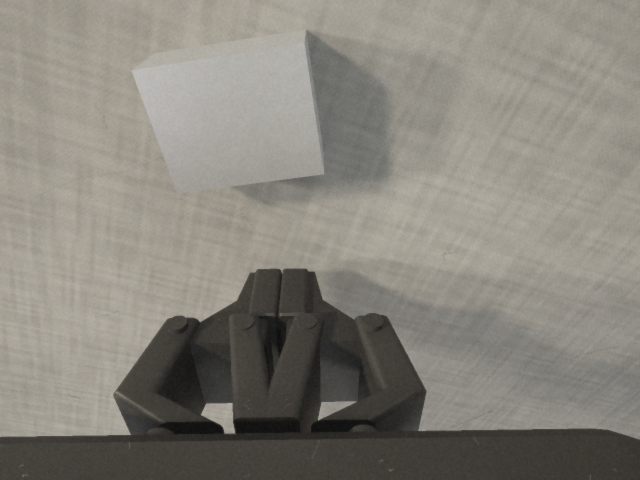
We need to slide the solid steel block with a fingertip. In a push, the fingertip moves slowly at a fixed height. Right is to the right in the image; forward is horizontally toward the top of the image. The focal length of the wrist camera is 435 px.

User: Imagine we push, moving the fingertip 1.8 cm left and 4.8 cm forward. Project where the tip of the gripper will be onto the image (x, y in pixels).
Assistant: [191, 140]

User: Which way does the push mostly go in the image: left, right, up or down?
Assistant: up

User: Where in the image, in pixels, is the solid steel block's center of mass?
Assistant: [239, 113]

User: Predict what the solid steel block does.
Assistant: It slides, and turns clockwise by about 25° (seen from above).

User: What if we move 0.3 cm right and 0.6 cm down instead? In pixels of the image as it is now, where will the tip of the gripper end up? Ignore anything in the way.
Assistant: [297, 287]

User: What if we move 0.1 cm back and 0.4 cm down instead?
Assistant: [285, 294]
